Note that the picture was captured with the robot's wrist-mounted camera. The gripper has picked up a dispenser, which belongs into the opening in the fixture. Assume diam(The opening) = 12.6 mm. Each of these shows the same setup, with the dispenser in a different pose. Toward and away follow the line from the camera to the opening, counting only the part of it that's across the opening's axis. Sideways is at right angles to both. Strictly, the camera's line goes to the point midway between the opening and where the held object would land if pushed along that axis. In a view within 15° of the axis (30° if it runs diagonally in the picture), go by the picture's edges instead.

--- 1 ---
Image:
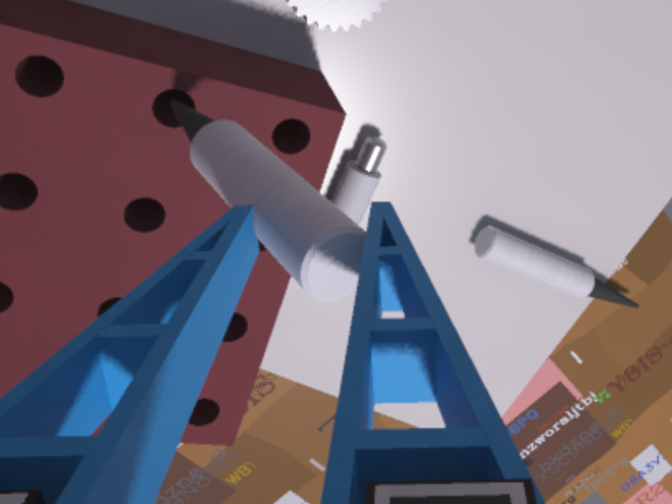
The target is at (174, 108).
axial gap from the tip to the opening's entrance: 0.5 mm

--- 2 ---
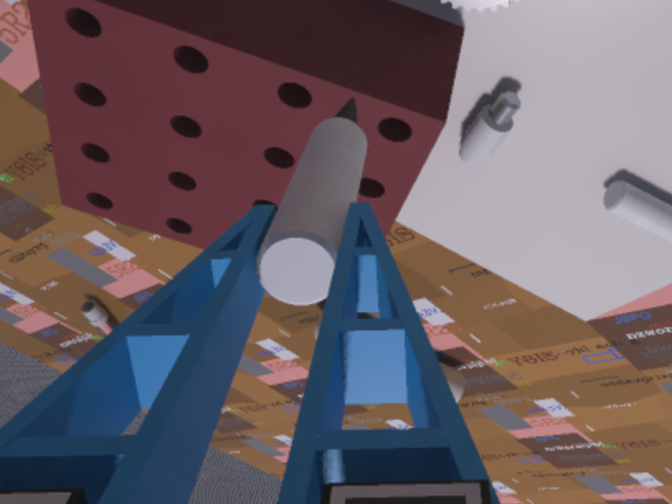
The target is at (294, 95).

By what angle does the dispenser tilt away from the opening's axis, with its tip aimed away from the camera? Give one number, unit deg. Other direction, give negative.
+29
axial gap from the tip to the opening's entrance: 7.3 mm

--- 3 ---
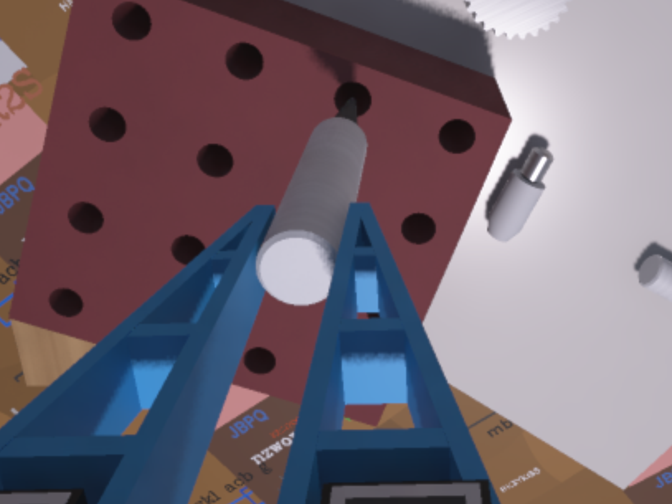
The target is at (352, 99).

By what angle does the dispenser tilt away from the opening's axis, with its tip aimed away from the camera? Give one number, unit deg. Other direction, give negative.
0
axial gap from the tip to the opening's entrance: 1.6 mm

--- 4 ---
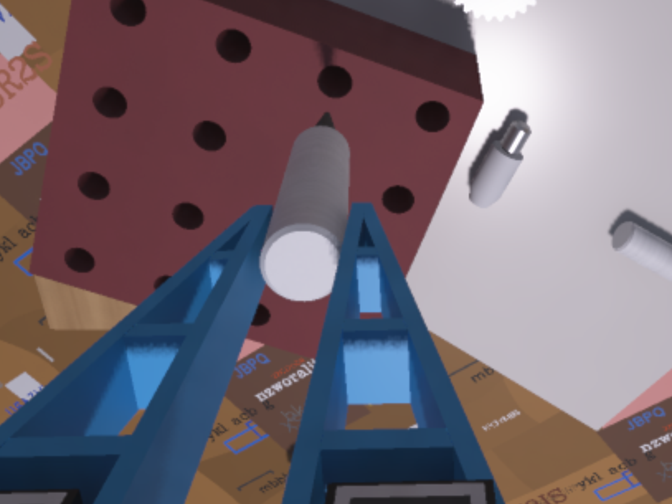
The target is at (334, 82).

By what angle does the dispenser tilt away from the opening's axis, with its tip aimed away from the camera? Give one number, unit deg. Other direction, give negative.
+10
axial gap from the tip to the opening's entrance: 19.7 mm

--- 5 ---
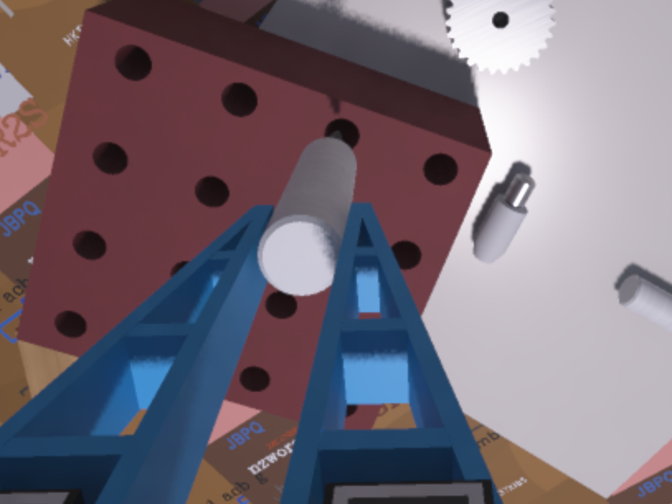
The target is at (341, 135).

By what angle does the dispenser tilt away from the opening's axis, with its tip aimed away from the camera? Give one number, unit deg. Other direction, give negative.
+8
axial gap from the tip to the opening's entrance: 10.8 mm
